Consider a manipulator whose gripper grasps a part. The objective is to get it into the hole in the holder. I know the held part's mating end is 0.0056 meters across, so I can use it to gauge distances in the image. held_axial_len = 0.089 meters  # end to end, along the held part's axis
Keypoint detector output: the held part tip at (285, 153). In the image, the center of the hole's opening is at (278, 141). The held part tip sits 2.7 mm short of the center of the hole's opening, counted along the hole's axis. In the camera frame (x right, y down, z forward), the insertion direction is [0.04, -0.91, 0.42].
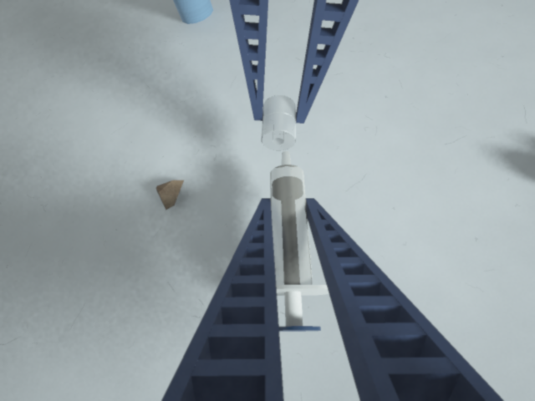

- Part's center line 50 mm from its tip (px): (289, 240)
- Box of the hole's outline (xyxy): [272, 137, 283, 144]
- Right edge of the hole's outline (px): (283, 141)
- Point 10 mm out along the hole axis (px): (277, 157)
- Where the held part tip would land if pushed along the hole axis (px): (285, 149)
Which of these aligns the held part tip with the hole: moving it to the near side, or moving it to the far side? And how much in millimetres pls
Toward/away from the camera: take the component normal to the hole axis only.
Near side, 7.7 mm
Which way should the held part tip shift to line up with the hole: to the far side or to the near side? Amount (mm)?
Near side, 7.7 mm
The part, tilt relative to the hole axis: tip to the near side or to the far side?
Far side
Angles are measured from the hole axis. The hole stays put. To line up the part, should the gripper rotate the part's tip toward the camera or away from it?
Rotate the tip 3° toward the camera.
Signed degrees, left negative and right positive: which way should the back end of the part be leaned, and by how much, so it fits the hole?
-3°
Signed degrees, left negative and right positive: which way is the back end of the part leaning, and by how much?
+3°
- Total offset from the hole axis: 8.7 mm
